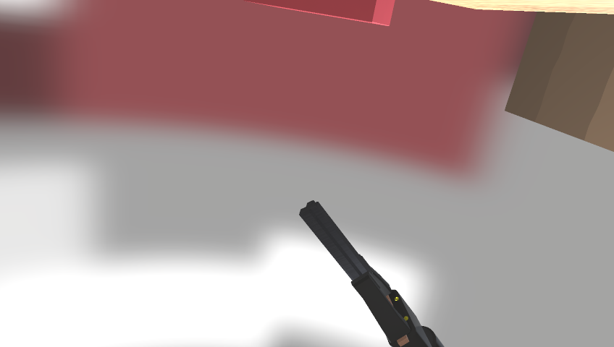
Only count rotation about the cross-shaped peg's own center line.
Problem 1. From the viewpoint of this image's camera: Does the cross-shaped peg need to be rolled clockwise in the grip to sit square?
No

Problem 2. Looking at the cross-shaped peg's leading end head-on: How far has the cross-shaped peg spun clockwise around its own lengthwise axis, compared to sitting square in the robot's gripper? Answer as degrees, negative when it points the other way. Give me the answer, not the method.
19
